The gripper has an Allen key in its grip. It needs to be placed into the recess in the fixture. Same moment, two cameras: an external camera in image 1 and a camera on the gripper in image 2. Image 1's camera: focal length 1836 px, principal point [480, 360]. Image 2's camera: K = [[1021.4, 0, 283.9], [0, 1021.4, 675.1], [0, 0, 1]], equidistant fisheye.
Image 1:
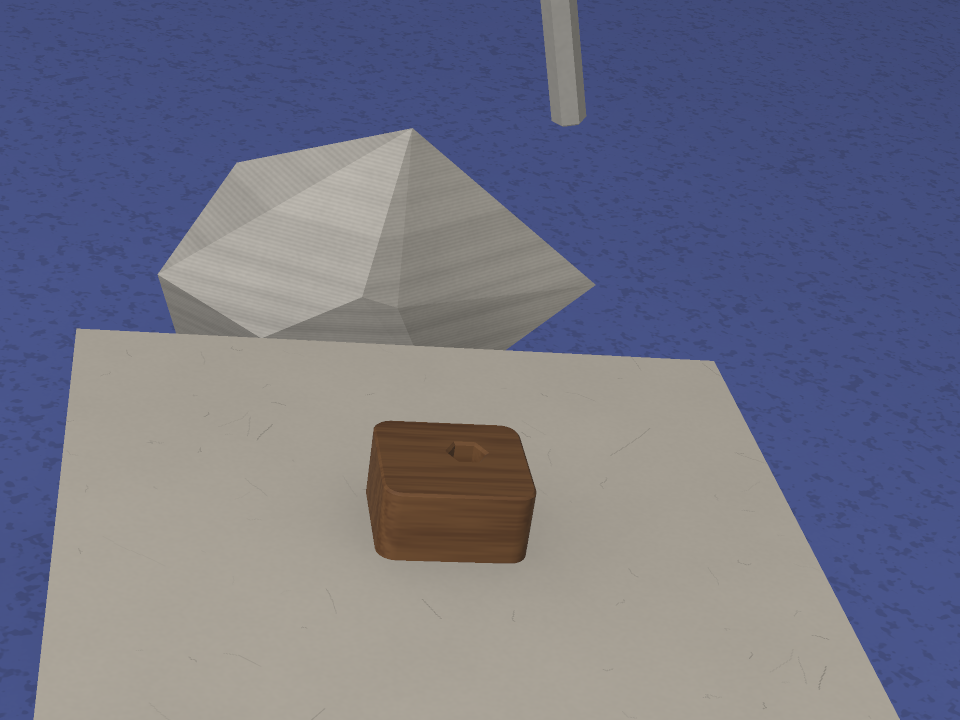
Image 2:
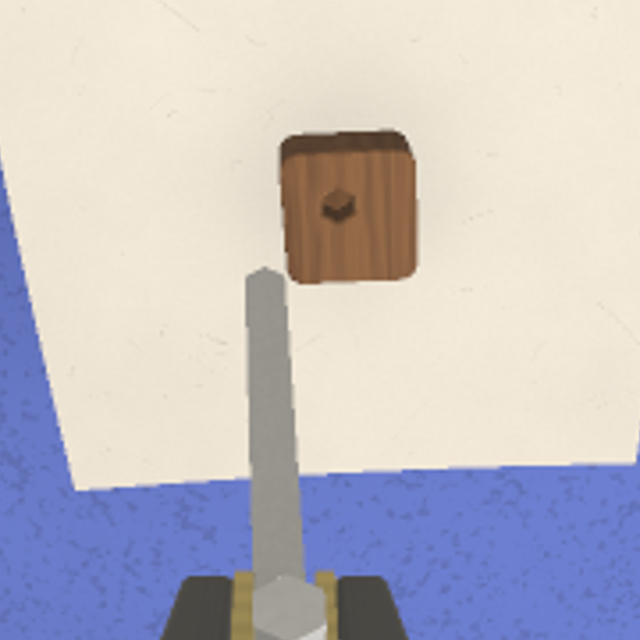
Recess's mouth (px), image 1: [467, 451]
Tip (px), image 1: [569, 120]
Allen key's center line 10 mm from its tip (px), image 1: [562, 47]
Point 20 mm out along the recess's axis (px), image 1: [486, 320]
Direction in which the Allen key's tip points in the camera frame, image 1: [0.11, 0.85, 0.52]
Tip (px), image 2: [265, 283]
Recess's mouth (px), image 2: [337, 206]
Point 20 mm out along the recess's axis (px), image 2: [344, 260]
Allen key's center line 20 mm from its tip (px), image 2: [271, 426]
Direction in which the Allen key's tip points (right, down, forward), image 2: [-0.04, -0.87, 0.50]
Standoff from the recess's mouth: 45 mm
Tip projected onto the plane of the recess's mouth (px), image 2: [270, 152]
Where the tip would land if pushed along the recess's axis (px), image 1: [519, 421]

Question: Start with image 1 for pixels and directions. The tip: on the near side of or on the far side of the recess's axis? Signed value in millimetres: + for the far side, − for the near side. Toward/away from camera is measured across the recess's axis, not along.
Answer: 10

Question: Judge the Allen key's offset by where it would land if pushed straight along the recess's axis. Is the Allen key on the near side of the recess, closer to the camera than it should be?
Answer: No

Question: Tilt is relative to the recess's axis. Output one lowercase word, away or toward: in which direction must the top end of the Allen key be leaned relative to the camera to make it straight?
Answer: away

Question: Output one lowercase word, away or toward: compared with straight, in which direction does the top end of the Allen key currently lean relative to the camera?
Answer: toward

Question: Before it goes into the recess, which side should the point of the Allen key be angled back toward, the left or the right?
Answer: It should be angled back toward the left.

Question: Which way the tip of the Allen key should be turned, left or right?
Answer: It should be turned to the left.
